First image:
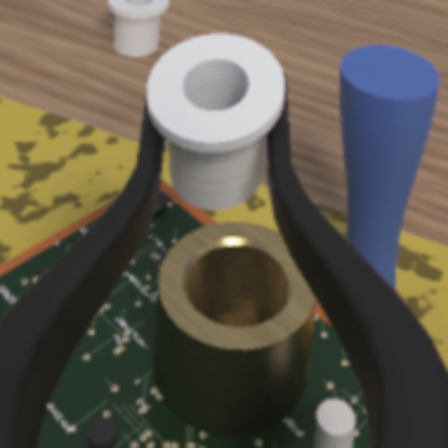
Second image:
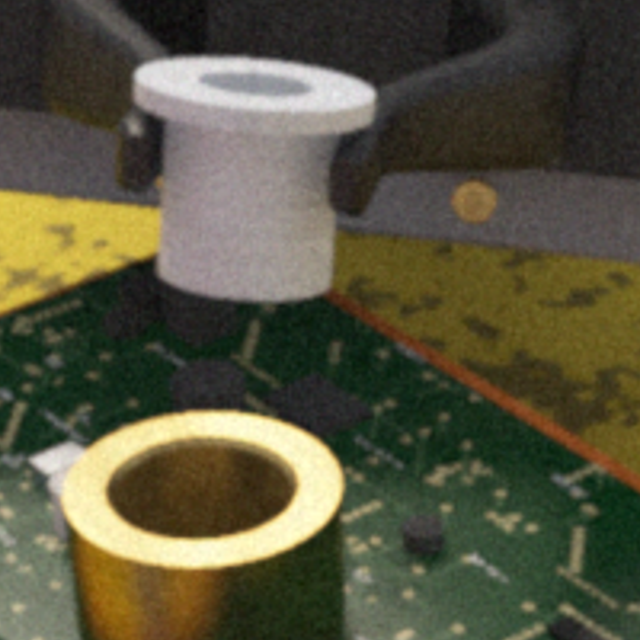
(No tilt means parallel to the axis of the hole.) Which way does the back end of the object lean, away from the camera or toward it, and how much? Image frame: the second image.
Away from the camera, 14 degrees.

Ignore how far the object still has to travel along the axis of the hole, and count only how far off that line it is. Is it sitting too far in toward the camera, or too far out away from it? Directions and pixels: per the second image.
Too far out away from it

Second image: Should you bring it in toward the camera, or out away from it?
In toward the camera

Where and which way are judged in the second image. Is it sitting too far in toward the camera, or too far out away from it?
Too far out away from it

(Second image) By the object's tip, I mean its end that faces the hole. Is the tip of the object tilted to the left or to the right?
The tip is tilted to the left.

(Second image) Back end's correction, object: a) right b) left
b

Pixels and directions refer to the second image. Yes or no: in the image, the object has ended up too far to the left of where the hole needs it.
No
